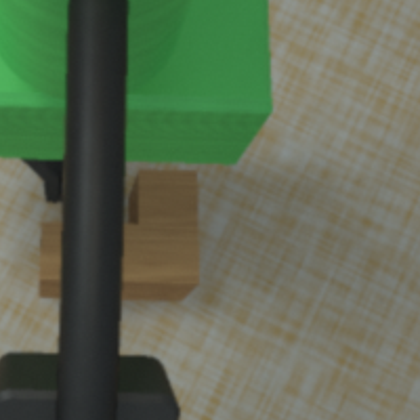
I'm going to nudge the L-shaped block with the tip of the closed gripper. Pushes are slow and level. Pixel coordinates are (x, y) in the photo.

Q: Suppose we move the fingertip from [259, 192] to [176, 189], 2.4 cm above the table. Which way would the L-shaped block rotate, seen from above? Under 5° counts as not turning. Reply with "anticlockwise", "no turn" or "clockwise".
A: anticlockwise

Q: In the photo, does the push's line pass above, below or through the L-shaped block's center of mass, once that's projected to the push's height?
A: Above it

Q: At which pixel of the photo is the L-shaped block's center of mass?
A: [127, 249]
